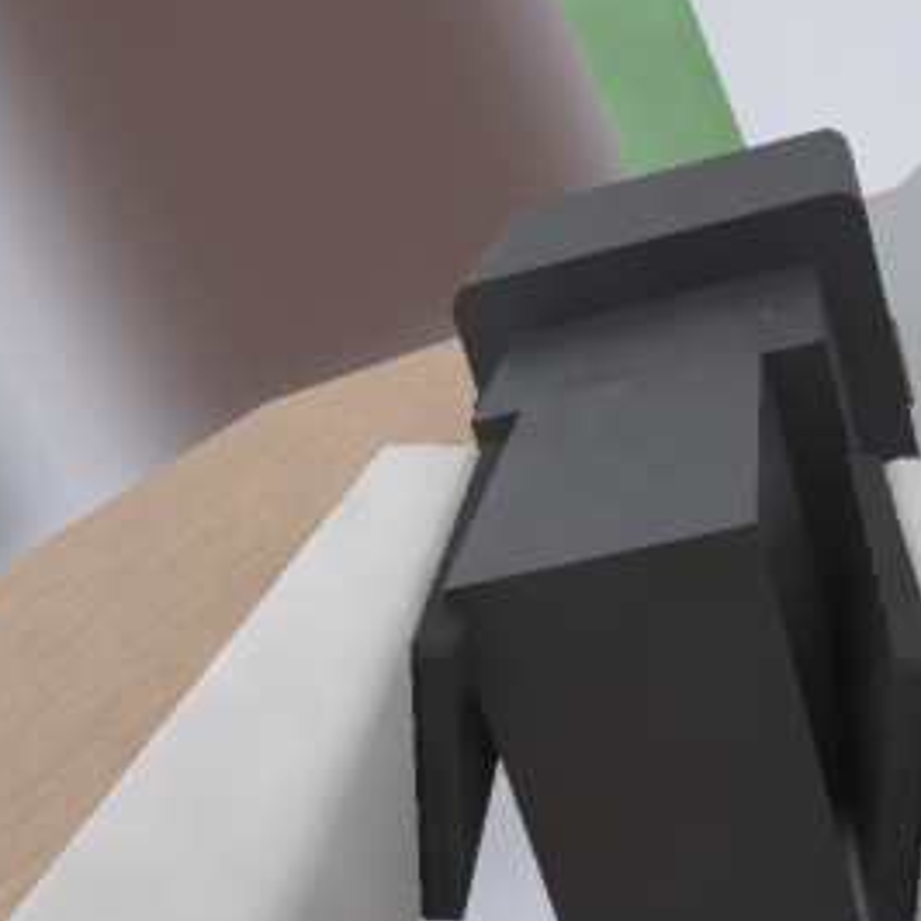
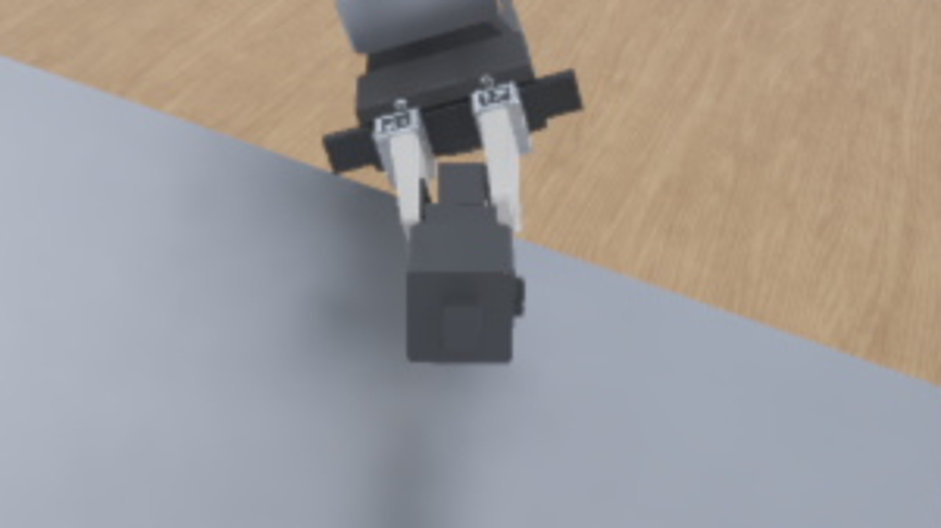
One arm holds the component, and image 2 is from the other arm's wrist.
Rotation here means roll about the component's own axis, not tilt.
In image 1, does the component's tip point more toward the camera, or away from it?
away

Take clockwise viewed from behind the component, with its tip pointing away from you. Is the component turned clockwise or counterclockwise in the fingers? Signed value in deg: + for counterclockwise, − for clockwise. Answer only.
16
